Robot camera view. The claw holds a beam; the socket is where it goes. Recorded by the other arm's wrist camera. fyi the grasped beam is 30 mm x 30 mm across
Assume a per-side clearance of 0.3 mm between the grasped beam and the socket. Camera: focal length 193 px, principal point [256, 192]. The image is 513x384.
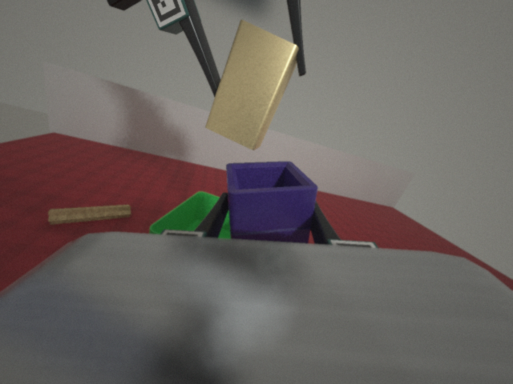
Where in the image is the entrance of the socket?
[266, 173]

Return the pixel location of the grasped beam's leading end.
[235, 137]

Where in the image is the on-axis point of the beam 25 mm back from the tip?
[251, 96]

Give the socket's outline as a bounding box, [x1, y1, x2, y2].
[235, 163, 305, 187]

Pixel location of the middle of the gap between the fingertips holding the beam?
[259, 89]

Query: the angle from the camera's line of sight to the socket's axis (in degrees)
69.1

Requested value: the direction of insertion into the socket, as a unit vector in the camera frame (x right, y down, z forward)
[-0.02, 0.90, 0.45]

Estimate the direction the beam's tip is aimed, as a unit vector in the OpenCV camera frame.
[-0.41, 0.85, 0.33]

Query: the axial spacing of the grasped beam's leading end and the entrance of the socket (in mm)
13

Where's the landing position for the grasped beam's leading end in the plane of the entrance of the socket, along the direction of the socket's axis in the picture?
[236, 158]

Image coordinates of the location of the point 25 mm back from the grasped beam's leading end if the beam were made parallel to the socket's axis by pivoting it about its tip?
[233, 92]

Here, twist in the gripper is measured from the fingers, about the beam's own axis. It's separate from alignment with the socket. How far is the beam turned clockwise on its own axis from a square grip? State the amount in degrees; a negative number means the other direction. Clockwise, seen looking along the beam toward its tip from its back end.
-6.5

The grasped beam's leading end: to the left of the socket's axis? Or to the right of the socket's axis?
Left

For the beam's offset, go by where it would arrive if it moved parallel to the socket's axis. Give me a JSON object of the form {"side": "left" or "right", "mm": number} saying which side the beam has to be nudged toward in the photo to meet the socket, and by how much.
{"side": "right", "mm": 17}

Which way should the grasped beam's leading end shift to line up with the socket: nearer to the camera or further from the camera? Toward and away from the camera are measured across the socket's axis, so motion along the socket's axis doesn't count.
Nearer

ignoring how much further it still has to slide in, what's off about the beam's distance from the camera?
it's too far

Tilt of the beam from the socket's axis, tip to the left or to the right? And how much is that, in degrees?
23.3 degrees left

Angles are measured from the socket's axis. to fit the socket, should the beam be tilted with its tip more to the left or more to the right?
right

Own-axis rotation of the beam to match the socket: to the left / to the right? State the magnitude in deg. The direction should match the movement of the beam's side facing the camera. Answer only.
19.7 degrees right

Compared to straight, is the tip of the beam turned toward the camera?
Yes

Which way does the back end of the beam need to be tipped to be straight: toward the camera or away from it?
The back end needs to be tipped toward the camera.

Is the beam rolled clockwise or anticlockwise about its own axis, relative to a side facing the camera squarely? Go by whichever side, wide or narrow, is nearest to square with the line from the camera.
Clockwise
